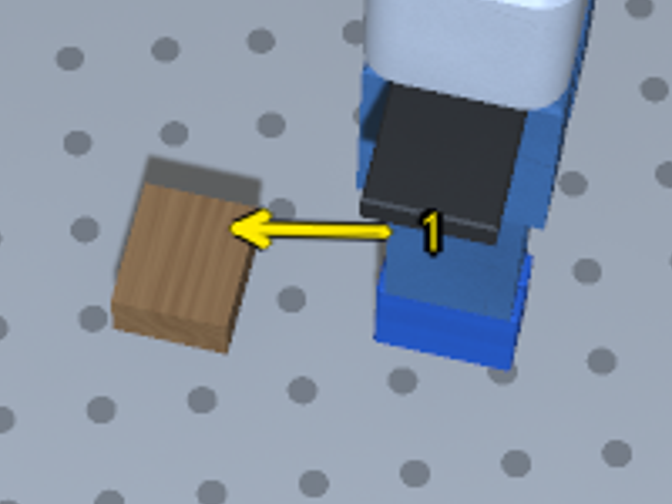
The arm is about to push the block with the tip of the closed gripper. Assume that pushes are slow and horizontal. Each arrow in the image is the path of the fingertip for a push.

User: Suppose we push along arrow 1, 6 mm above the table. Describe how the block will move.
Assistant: It slides, and turns counterclockwise by about 35° (seen from above).
